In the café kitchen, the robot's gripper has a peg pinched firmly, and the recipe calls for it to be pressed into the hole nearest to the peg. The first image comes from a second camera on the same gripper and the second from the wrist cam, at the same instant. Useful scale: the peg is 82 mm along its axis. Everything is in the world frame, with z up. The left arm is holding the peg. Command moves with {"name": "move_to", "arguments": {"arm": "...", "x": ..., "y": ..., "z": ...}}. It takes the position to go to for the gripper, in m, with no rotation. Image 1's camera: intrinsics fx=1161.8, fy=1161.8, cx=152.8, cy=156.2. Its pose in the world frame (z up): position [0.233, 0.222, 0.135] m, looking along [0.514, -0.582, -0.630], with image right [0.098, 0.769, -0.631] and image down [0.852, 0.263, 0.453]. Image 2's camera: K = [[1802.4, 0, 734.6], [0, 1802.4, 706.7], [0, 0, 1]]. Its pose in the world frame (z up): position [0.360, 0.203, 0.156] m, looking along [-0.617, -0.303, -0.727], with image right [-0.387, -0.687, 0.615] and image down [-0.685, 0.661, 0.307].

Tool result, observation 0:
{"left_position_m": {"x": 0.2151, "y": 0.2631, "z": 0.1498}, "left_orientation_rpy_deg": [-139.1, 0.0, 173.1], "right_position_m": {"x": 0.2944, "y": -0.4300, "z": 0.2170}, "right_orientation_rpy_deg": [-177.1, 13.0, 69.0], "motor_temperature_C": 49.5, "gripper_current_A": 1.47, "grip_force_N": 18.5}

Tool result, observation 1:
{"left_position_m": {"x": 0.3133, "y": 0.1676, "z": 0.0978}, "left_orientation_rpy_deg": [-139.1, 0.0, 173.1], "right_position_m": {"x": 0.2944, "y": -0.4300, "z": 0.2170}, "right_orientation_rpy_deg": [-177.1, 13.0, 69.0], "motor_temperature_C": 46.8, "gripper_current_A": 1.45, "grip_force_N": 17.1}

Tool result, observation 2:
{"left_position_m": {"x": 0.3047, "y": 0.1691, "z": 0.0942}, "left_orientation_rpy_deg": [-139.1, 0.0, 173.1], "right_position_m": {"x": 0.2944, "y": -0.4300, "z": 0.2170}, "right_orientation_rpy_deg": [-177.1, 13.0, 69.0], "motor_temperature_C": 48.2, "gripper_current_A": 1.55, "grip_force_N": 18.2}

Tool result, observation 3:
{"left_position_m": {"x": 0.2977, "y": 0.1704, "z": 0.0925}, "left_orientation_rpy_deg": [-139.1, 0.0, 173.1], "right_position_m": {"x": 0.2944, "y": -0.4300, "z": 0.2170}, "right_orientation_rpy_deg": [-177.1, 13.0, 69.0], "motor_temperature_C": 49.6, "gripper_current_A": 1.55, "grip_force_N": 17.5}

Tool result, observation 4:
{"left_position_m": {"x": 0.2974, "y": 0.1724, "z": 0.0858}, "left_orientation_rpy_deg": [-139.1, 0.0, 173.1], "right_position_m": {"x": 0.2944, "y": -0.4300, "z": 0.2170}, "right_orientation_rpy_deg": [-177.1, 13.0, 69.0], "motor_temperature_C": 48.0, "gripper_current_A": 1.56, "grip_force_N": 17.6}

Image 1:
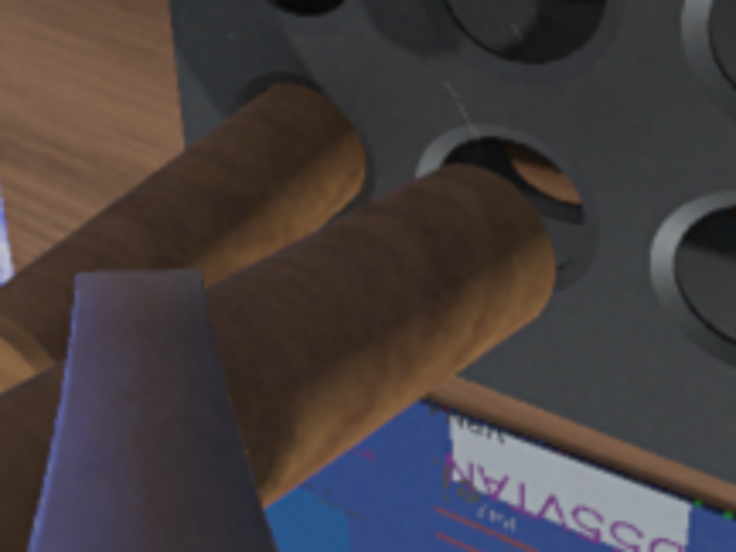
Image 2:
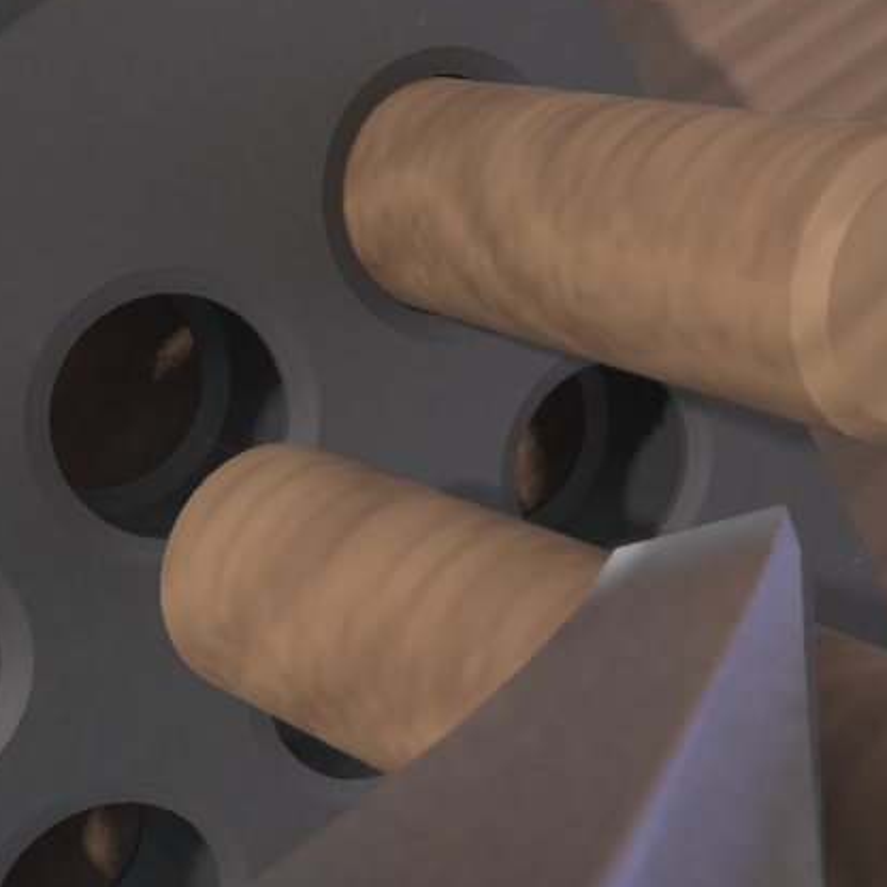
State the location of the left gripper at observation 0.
{"x": 0.2151, "y": 0.2631, "z": 0.1498}
